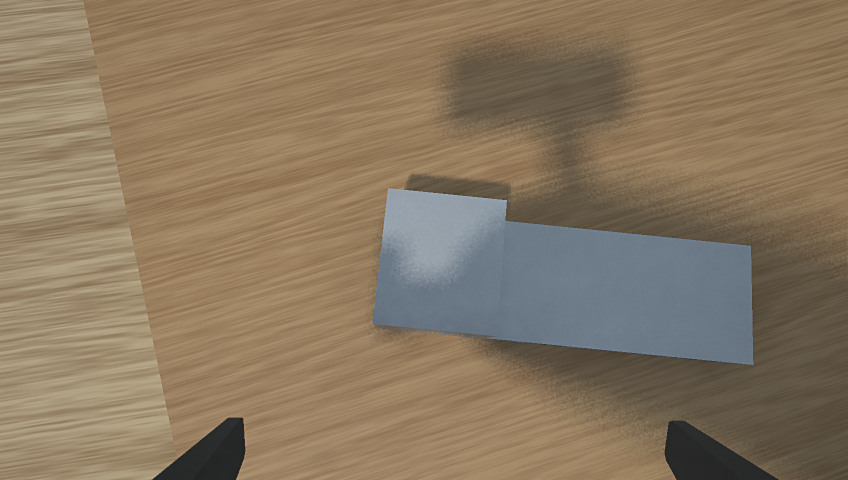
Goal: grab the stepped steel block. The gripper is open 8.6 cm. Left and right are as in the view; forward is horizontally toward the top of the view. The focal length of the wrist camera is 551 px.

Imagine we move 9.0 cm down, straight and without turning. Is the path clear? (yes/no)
yes

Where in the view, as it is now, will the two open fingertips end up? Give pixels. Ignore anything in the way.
(317, 396) and (553, 398)
